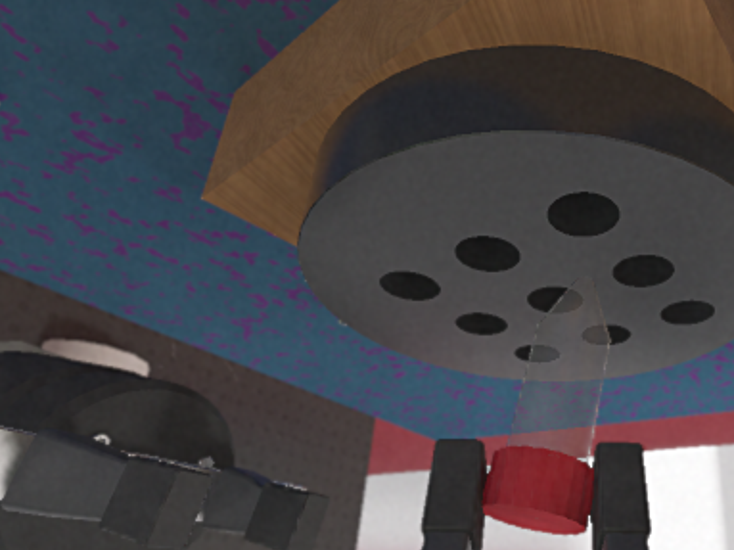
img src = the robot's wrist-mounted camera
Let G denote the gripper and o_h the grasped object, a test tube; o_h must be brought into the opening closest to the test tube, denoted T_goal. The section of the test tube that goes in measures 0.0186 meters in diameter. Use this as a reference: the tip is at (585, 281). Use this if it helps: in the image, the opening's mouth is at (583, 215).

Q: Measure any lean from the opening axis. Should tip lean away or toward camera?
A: toward

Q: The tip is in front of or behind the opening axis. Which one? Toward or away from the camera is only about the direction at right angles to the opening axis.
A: In front

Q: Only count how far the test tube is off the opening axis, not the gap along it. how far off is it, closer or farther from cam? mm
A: closer, 6.9 mm

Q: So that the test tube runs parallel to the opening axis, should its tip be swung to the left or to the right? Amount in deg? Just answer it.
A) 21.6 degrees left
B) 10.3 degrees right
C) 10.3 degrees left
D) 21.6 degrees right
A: C

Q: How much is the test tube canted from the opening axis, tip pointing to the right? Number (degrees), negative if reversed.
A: 10.3
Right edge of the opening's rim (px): (619, 215)
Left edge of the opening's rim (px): (547, 216)
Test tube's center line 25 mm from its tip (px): (566, 365)
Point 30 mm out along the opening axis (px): (583, 307)
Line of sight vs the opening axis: 53.3 degrees
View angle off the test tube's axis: 54.7 degrees
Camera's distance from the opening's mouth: 16.9 cm
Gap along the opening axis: 26.1 mm
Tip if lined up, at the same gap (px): (583, 294)
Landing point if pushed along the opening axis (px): (584, 200)
